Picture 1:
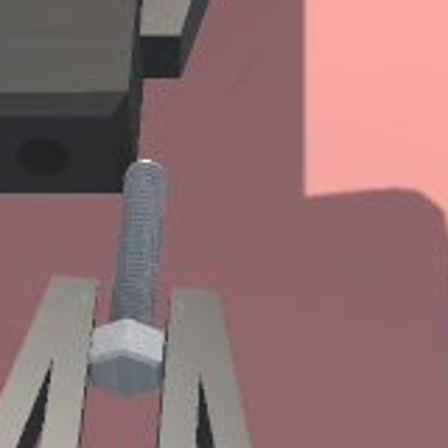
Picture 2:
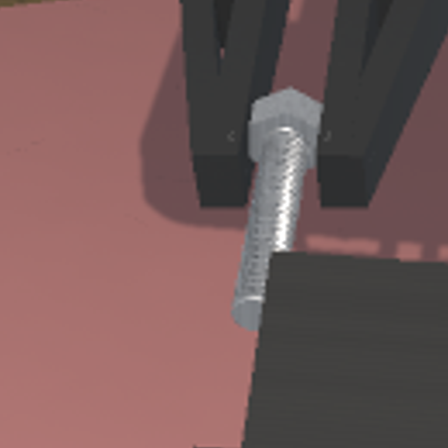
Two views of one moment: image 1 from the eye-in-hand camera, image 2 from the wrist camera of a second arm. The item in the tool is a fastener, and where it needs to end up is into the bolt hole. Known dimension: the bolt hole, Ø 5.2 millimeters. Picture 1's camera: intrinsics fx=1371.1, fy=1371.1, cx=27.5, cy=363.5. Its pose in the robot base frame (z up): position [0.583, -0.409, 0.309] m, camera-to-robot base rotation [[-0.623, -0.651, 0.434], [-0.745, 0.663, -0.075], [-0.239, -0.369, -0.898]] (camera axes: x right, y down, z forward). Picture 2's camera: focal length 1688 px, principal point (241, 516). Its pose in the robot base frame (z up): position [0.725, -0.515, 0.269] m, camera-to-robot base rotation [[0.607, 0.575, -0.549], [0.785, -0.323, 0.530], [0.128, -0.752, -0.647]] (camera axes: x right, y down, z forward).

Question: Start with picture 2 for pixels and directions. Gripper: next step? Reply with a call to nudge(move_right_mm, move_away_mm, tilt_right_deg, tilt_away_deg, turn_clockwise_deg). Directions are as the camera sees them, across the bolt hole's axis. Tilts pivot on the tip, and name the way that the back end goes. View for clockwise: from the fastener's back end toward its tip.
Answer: nudge(9.5, -2.6, -1, 0, 0)
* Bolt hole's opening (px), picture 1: (43, 157)
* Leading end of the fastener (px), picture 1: (145, 174)
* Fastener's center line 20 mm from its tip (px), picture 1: (128, 343)
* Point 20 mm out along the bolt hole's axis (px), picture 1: (20, 326)
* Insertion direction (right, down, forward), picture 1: [0.10, -0.82, 0.57]
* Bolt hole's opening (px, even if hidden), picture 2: (380, 309)
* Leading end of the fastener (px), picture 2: (255, 315)
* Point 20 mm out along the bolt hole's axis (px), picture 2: (396, 135)
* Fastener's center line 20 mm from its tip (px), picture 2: (286, 144)
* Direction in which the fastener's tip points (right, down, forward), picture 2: [-0.14, 0.80, -0.59]
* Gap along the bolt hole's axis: 0.2 mm
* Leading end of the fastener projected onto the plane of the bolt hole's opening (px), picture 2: (255, 317)
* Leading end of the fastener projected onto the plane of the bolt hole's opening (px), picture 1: (145, 172)
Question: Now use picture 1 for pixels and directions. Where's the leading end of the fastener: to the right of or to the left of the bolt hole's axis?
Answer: Right
